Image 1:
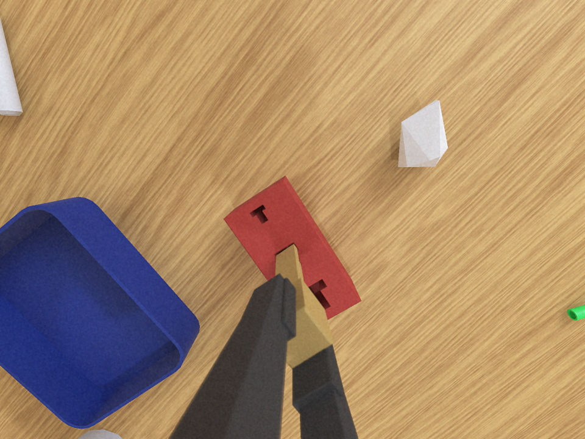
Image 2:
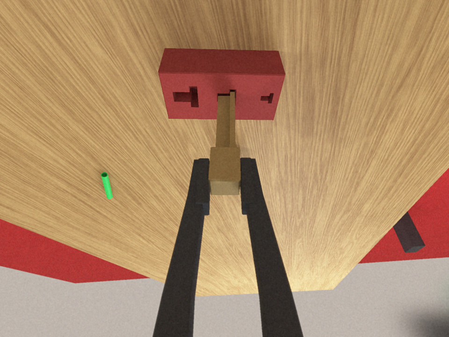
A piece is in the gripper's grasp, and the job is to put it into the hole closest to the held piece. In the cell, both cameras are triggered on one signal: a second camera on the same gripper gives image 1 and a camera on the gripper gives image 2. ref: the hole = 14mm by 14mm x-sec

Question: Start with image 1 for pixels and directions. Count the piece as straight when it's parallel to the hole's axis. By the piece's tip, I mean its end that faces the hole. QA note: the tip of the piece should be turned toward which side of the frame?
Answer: Right
